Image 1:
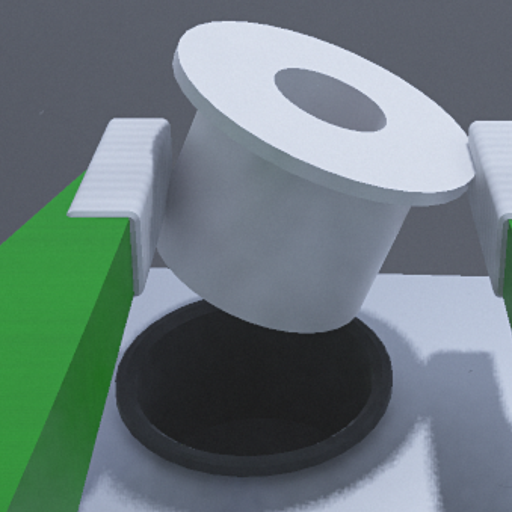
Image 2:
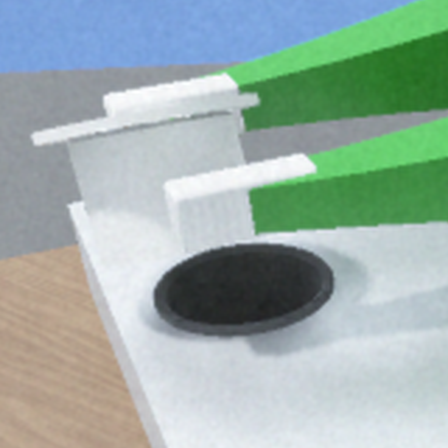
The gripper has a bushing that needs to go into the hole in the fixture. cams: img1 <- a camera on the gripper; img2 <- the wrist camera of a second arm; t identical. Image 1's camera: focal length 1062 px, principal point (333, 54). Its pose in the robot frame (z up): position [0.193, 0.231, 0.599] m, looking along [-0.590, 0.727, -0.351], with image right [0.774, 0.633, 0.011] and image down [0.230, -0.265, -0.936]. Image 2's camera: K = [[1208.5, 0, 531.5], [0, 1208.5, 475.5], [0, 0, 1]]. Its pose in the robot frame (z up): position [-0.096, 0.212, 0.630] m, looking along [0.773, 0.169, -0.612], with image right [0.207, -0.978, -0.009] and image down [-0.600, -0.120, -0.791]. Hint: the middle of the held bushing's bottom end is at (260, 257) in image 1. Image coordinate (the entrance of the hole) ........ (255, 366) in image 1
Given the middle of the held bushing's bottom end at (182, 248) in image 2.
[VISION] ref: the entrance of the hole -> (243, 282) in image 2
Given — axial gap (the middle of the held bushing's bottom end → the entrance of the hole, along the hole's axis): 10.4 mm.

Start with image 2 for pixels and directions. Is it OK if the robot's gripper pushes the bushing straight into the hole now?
Not yet. Swing the bushing's tail end 4° right and 21° to the near side, pivoting on its bottom. Move the bushing 10.6 mm right and 1.9 mm to the far side. Then push it straight in.
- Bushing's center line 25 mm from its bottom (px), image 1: (327, 106)
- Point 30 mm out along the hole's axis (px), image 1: (251, 166)
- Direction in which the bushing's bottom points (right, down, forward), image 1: [-0.38, 0.87, 0.32]
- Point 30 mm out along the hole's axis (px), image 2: (219, 144)
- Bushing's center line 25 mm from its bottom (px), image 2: (148, 119)
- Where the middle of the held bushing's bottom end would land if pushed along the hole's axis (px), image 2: (192, 294)
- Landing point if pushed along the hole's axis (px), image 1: (261, 319)
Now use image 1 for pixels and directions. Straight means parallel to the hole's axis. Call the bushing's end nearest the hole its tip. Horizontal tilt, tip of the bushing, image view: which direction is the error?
Left
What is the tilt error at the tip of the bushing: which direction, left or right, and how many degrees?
Left, 22°
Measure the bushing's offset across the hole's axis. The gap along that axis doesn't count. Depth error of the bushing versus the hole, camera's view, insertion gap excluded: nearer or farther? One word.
farther
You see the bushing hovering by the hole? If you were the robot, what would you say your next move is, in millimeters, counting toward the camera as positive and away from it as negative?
+10.7 mm
